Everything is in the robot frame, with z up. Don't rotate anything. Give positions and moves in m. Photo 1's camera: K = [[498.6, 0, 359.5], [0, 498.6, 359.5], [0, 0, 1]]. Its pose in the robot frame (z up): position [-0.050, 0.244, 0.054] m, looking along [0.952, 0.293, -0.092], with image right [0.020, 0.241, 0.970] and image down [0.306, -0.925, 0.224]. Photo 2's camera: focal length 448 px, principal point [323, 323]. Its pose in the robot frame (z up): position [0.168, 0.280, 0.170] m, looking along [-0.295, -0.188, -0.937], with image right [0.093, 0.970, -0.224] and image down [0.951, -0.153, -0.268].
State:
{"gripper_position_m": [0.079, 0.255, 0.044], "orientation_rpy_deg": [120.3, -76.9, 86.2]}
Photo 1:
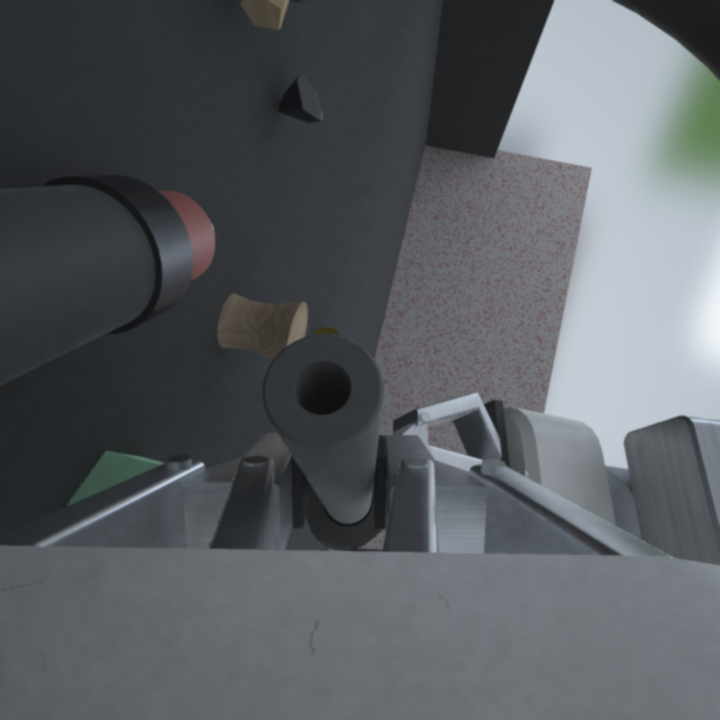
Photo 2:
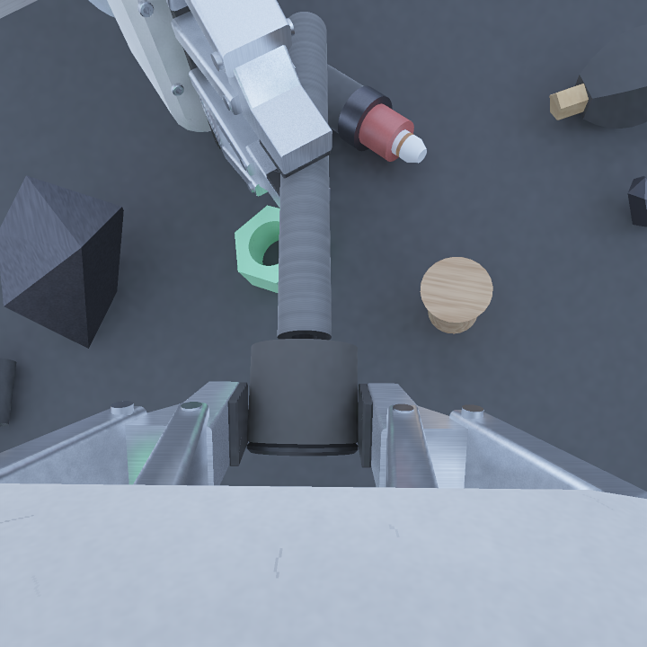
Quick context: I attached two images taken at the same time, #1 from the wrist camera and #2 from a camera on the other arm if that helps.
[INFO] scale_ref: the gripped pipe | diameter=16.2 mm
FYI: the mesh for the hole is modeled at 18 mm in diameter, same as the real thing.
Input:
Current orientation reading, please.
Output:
[120.3, -76.9, 86.2]
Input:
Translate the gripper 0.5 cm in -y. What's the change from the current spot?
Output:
[0.000, -0.005, 0.000]
